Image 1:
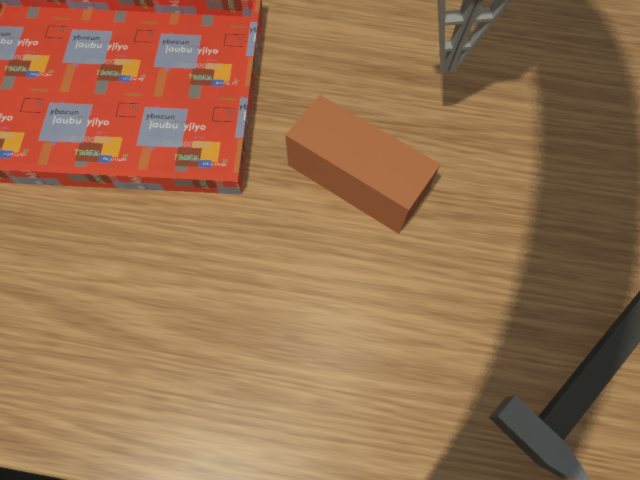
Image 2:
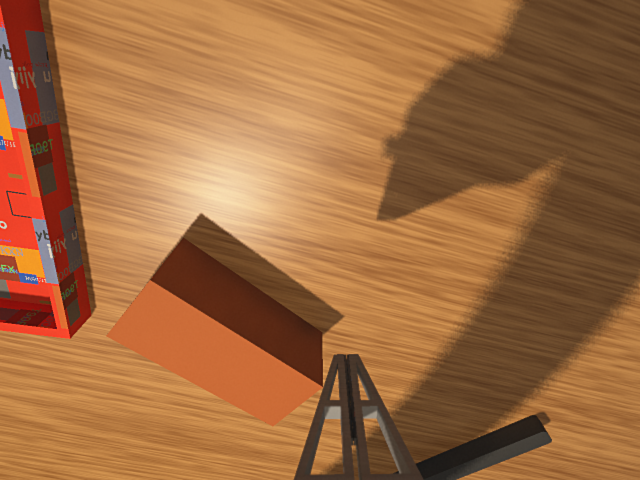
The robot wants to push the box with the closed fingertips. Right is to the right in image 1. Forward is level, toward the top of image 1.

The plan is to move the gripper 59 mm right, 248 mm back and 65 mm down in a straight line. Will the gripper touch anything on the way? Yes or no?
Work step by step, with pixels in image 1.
Path of the gripper's tip: [447, 69] to [535, 391]
Height above the table: 89 mm to 24 mm
Nothing is in the way.
Answer: No
